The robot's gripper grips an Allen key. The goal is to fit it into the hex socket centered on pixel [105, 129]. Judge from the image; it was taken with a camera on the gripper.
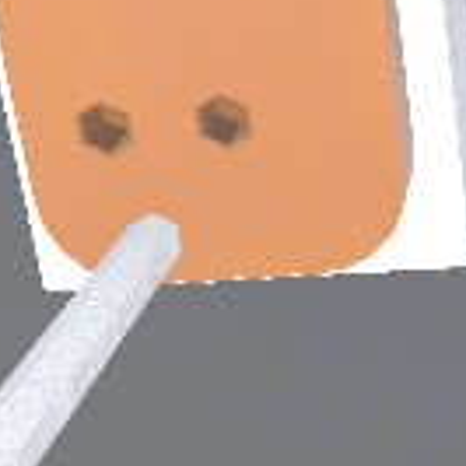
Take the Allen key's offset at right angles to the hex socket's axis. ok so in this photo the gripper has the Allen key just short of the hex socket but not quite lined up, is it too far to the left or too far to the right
too far to the right

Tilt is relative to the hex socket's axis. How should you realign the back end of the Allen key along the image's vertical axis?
Tilt it down

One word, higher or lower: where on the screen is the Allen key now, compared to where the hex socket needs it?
lower

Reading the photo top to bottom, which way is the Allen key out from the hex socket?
Toward the bottom

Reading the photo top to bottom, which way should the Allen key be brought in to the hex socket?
Toward the top
